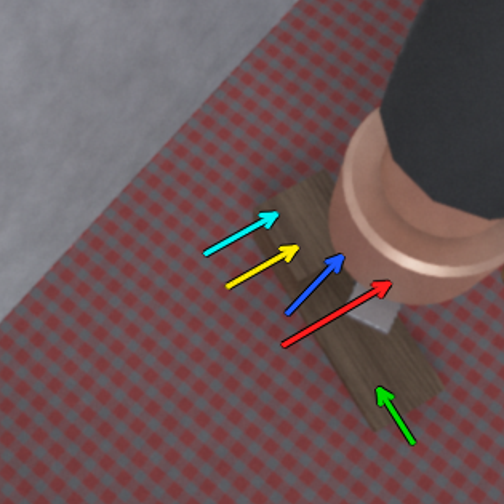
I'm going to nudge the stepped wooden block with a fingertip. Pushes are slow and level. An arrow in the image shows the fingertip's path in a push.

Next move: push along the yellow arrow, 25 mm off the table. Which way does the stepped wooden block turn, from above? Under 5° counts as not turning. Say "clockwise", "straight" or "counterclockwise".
clockwise
